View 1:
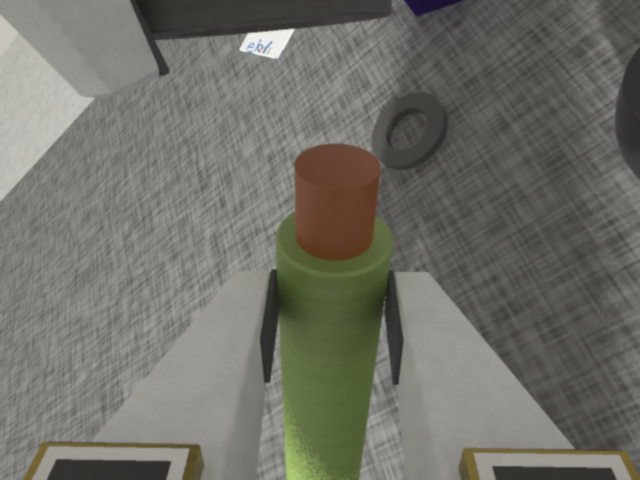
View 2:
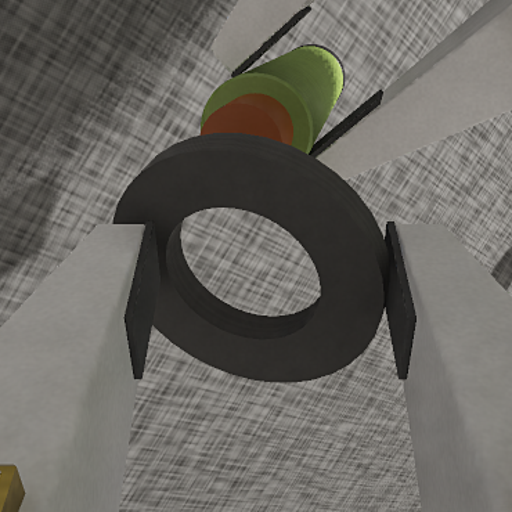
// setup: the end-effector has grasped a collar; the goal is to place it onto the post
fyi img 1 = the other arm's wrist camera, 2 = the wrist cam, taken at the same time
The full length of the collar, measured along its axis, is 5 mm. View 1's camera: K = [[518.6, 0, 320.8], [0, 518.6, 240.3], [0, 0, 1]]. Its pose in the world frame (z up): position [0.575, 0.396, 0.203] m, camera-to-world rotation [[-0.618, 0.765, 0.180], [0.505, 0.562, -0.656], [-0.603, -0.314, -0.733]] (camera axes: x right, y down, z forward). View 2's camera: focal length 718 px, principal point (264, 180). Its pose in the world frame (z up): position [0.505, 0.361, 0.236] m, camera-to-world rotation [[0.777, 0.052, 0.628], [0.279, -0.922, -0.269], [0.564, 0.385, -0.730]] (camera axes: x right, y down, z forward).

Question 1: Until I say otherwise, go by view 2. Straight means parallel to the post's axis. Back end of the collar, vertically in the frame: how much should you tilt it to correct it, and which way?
17.5°, up

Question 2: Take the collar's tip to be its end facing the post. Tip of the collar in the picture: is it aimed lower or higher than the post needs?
higher

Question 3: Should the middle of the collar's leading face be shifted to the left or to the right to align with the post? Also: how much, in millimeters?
left, 5.9 mm

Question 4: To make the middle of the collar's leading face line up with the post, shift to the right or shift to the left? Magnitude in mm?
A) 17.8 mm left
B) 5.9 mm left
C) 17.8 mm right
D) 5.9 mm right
B

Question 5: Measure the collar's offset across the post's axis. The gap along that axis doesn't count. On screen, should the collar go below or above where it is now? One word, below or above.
above

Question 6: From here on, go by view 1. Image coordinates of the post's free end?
(337, 164)

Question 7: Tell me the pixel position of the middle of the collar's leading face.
(255, 28)

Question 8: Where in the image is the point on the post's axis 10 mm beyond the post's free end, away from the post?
(340, 110)

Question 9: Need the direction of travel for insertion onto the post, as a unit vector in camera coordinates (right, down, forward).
[-0.02, 0.77, 0.64]

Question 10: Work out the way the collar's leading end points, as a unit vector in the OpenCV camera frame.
[0.09, 0.93, 0.35]

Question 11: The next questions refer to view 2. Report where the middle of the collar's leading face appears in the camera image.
(253, 254)

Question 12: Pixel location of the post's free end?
(240, 145)

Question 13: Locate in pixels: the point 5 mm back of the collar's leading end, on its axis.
(241, 275)

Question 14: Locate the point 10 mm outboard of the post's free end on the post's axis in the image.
(228, 157)

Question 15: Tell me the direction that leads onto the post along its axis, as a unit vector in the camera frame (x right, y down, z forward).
[0.16, -0.23, 0.96]

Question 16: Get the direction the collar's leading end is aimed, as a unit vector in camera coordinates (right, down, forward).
[0.31, -0.50, 0.81]

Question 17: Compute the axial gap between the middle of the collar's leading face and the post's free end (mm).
20.8 mm

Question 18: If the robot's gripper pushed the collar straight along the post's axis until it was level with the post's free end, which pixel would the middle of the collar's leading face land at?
(274, 215)

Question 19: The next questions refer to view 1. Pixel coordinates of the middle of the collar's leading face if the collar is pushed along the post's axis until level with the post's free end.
(262, 151)
